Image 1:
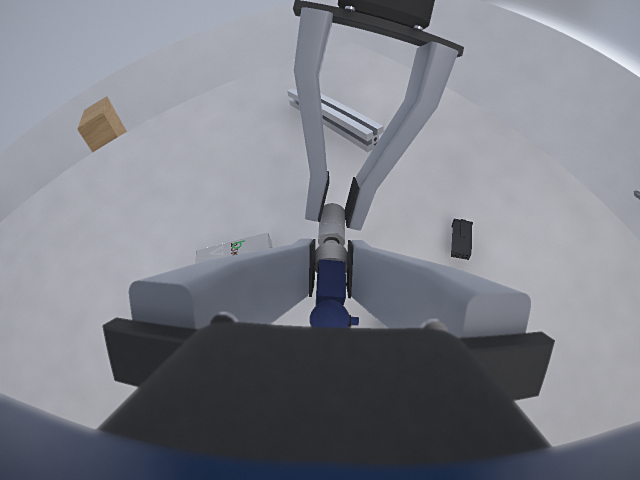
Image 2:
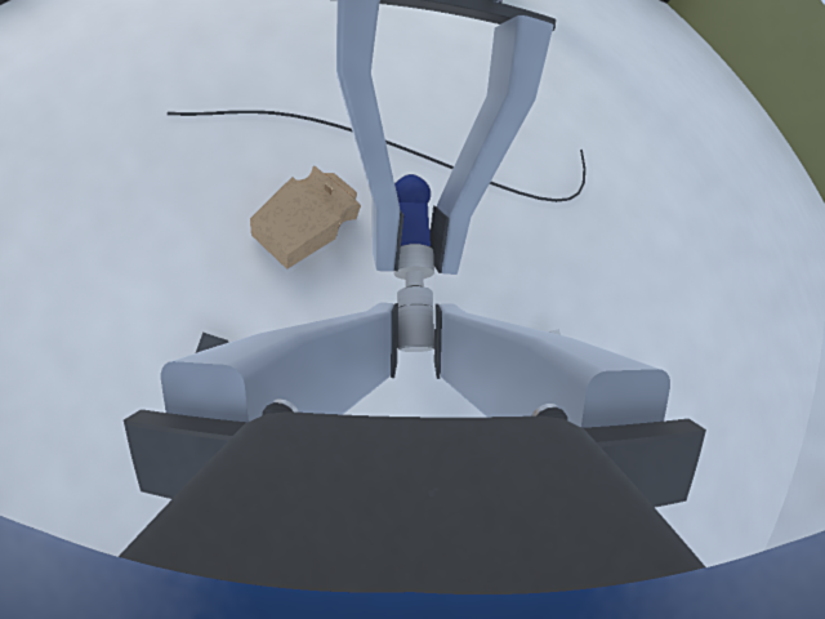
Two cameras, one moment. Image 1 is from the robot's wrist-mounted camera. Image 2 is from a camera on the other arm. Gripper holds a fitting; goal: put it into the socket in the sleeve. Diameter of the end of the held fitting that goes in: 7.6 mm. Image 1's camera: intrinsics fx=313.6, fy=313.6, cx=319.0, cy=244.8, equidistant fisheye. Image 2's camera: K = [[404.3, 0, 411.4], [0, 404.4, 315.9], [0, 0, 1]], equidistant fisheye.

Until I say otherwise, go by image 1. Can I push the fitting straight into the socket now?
Yes. It's lined up and straight, so push it straight in.
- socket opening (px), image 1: [331, 242]
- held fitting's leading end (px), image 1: [331, 244]
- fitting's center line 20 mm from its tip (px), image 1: [330, 275]
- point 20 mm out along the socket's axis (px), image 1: [330, 272]
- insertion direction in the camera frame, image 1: [0.05, -0.75, 0.66]
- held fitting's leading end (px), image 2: [414, 287]
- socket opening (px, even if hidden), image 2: [414, 291]
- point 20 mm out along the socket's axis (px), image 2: [413, 246]
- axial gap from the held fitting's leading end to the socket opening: 1.7 mm
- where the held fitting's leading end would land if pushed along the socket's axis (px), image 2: [414, 291]
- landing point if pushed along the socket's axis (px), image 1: [331, 242]
